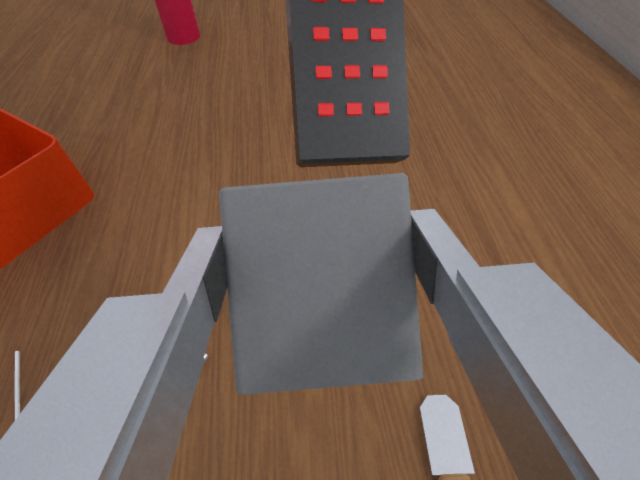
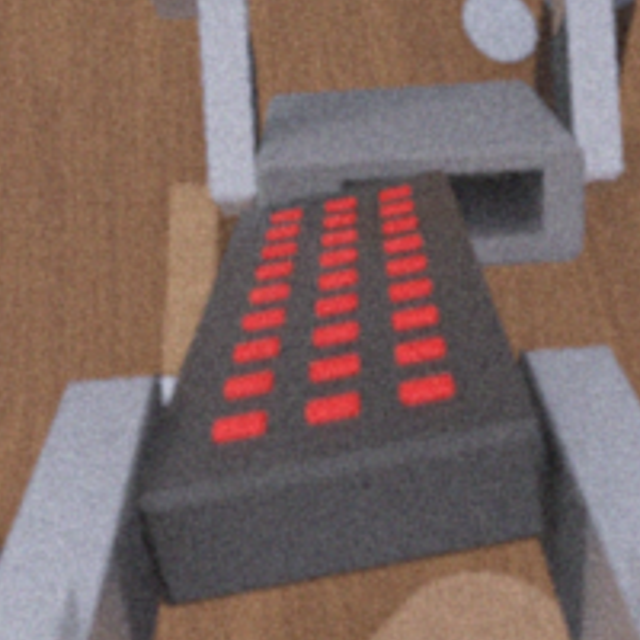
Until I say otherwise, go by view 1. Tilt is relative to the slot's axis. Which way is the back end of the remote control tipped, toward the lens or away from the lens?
Toward the lens
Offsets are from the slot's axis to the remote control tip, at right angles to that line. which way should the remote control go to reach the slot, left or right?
left
